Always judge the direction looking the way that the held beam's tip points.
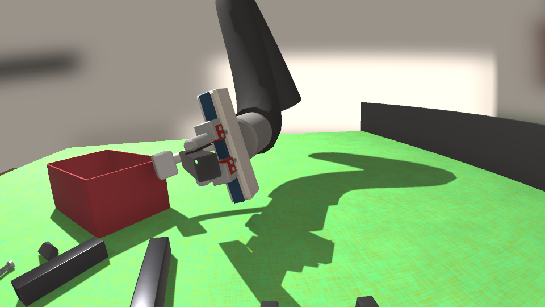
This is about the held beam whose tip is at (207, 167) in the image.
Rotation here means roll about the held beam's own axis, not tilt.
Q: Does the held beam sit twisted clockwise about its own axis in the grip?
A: No
